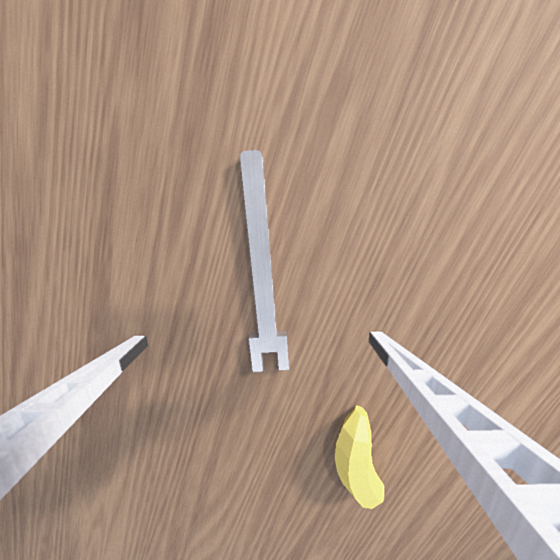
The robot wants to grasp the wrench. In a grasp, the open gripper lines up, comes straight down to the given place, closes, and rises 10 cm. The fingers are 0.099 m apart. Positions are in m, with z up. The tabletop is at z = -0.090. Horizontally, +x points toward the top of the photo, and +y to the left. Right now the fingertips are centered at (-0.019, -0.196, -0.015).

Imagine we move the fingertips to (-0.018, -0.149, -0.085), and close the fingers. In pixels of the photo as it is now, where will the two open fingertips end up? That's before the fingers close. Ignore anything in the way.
(136, 287) and (269, 285)

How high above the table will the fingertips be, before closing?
0.005 m

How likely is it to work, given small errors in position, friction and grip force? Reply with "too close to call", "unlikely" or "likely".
unlikely

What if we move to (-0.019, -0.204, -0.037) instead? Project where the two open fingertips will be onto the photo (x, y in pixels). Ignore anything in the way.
(185, 318) and (367, 315)

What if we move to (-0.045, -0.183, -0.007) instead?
(119, 400) and (339, 396)

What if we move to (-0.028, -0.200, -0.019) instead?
(164, 351) and (372, 347)
